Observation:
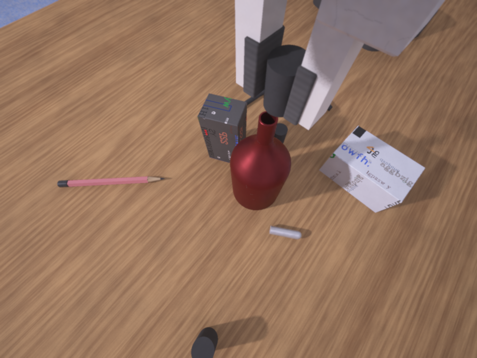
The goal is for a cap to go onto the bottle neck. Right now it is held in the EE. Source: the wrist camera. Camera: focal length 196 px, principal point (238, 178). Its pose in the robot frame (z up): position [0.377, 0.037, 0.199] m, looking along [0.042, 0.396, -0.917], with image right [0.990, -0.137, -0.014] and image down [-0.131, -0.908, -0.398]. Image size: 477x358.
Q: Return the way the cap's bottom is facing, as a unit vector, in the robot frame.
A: [0.04, 0.05, -1.00]
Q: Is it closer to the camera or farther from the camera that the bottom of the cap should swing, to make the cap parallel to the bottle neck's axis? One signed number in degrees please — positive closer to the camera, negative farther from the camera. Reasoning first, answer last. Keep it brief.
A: If it were straight, the cap would be seen about 45° from end-on
It's seen about 42° from end-on
Its top leans 45 - 42 = 3° closer to the camera, so its bottom points farther from the camera
Final answer: 3
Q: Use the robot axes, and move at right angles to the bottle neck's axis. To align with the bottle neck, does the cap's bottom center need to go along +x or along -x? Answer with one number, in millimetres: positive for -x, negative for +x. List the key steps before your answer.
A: Move right ≈ -4.3 mm, along [0.93, -0.36, 0.00]
Move farther from the camera ≈ 2.4 mm, along [0.36, 0.93, 0.00]
x: -4.3 × 0.93 + 2.4 × 0.36 = -3.1 mm
Final answer: 3.1
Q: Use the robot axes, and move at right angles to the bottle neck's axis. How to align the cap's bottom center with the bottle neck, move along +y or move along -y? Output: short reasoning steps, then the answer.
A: Move right ≈ -4.3 mm, along [0.93, -0.36, 0.00]
Move farther from the camera ≈ 2.4 mm, along [0.36, 0.93, 0.00]
y: -4.3 × -0.36 + 2.4 × 0.93 = 3.8 mm
Final answer: +y
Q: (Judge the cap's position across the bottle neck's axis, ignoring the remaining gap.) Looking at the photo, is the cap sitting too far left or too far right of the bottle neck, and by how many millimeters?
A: Too far right, 4.3 mm
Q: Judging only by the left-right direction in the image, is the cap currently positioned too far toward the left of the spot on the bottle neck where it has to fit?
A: No
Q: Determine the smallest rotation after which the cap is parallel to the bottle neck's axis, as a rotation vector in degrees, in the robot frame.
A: [-3, 2, 0]
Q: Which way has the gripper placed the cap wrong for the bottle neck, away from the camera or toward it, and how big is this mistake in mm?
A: Toward the camera, 2.4 mm.
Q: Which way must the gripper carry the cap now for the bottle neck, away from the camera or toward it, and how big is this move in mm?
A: Away from the camera, 2.4 mm.
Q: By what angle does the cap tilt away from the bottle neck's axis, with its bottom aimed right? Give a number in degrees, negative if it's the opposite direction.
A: 1
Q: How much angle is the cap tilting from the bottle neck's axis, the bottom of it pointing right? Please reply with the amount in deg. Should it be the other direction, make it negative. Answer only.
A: 1
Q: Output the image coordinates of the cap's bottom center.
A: (280, 103)
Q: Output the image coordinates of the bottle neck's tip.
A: (268, 118)
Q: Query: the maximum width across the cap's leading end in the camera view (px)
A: 34 px
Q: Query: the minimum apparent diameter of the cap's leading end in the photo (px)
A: 27 px
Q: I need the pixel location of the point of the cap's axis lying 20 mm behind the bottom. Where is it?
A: (287, 68)
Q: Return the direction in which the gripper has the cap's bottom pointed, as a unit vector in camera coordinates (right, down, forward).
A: [0.05, 0.35, 0.94]
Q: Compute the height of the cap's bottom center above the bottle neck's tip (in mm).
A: 14.0 mm
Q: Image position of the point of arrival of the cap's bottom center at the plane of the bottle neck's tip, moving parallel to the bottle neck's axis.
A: (275, 122)
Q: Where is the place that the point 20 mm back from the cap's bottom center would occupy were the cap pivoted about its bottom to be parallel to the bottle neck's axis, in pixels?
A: (289, 66)
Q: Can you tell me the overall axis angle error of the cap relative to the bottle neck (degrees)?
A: 4°
